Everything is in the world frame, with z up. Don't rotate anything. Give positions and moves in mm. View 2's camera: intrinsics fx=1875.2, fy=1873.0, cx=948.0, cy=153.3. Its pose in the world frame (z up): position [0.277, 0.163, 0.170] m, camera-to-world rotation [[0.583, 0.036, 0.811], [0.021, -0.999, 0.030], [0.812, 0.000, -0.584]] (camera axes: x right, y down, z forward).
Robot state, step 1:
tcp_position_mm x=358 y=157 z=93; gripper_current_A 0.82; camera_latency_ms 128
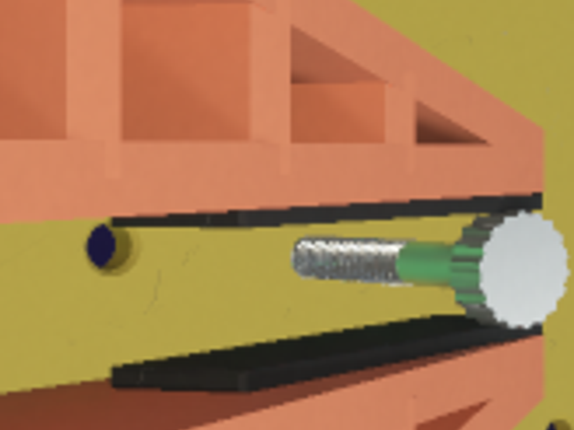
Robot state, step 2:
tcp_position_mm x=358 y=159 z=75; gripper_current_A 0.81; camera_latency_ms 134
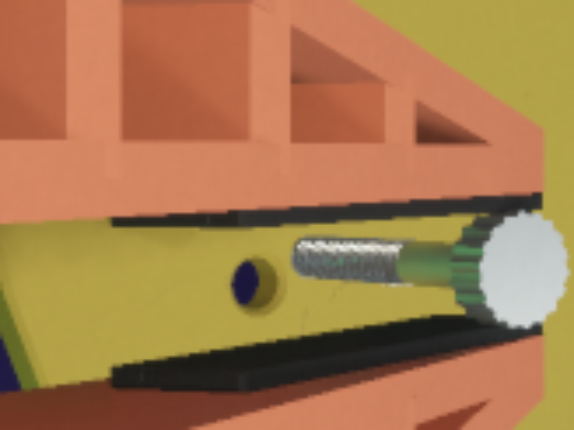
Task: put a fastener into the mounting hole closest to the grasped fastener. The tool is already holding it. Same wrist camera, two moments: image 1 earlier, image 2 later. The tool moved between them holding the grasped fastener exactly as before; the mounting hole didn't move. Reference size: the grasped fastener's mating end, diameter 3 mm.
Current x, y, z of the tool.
x=358 y=159 z=75

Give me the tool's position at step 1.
x=358 y=157 z=93

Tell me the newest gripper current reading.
0.81 A

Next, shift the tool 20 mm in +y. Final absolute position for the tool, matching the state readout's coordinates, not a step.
x=358 y=179 z=75
